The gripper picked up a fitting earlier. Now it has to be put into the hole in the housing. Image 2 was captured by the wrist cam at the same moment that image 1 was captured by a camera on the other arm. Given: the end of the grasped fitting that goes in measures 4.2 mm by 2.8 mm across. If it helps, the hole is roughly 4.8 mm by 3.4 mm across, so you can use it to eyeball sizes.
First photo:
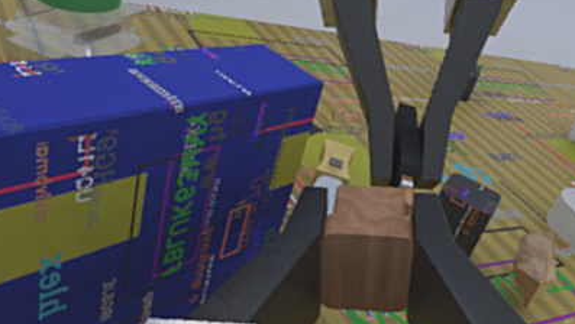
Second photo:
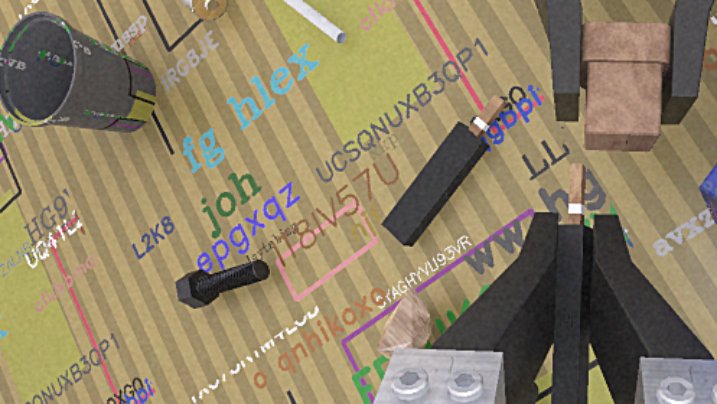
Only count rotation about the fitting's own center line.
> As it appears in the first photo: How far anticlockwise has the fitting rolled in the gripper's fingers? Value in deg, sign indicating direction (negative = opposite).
-13
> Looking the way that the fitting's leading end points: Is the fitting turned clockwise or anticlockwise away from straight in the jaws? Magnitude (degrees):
13° anticlockwise
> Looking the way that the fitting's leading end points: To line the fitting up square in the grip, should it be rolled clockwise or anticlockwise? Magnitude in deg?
13° clockwise
